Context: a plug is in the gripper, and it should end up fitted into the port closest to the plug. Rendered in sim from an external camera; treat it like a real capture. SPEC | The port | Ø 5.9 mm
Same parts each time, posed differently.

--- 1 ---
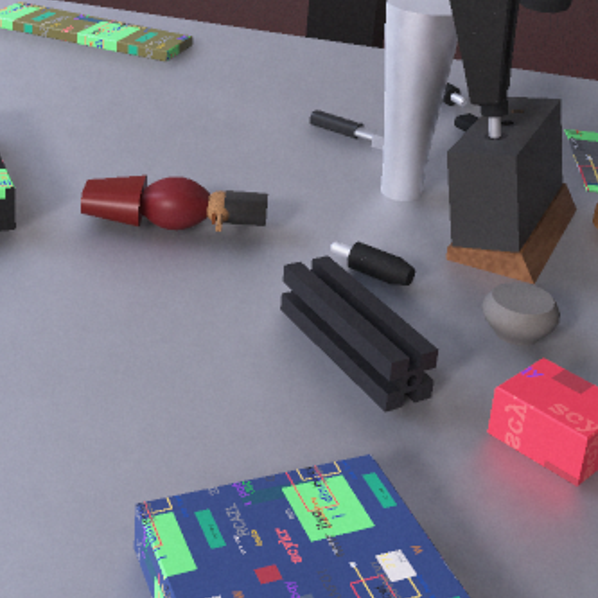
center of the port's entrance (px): (495, 136)

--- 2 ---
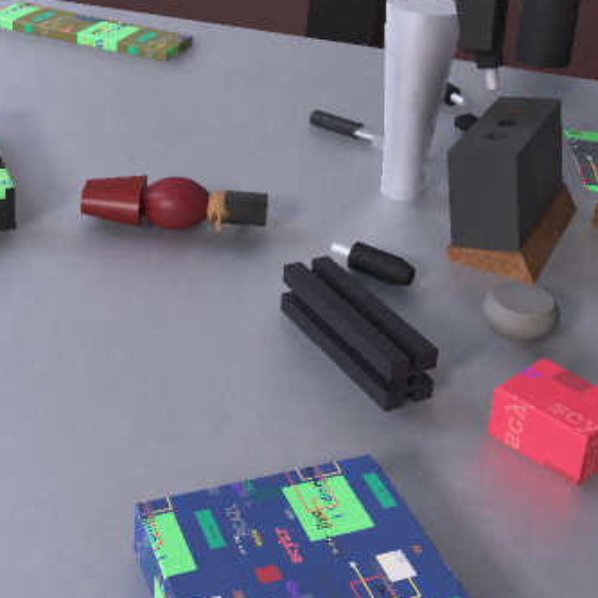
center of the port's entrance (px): (495, 136)

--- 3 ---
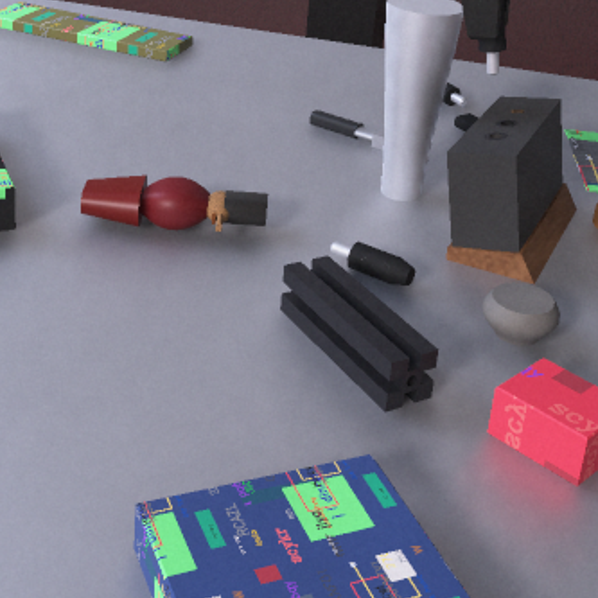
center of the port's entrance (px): (495, 136)
